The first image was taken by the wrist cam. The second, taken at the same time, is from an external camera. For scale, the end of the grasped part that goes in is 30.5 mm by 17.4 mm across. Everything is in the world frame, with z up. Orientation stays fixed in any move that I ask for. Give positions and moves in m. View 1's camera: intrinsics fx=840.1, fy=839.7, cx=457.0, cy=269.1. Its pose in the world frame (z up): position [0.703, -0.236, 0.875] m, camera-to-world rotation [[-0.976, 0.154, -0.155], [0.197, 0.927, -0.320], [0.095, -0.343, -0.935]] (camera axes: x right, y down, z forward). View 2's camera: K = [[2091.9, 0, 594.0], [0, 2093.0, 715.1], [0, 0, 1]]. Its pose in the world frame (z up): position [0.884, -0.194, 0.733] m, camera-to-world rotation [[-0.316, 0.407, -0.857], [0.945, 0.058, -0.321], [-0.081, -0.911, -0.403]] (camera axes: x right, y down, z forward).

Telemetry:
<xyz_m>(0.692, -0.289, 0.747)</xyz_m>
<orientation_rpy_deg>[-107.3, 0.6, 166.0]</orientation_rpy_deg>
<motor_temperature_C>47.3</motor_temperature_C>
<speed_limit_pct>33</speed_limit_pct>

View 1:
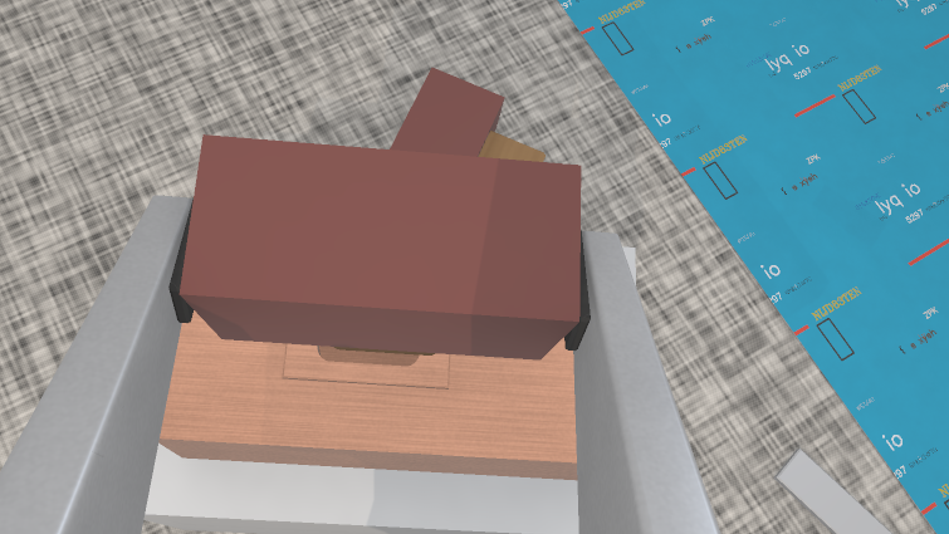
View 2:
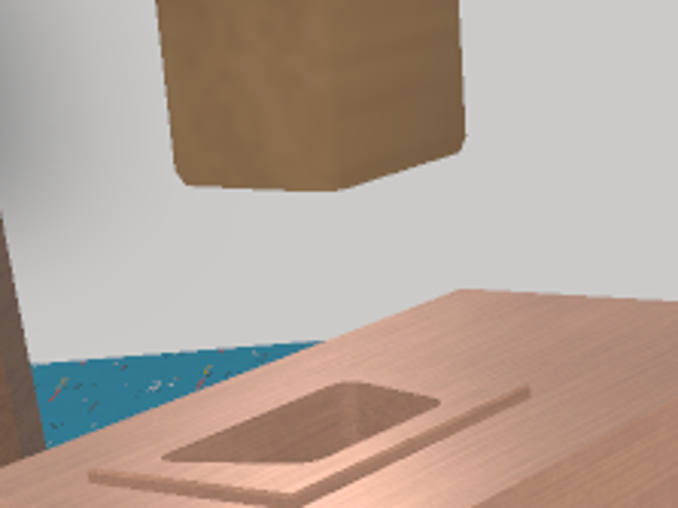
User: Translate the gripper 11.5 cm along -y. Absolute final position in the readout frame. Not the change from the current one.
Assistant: (0.692, -0.404, 0.747)
